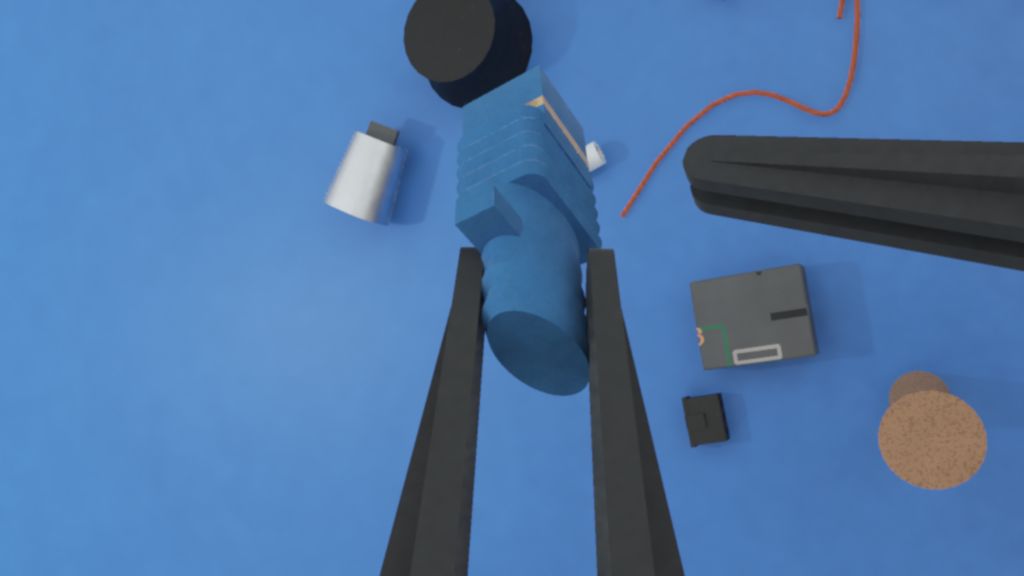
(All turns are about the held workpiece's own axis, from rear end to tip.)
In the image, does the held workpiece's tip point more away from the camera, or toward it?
away
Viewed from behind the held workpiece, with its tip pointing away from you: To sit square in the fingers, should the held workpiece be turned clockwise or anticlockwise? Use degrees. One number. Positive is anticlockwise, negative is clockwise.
-31
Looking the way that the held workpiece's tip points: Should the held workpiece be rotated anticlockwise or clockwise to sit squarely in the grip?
clockwise
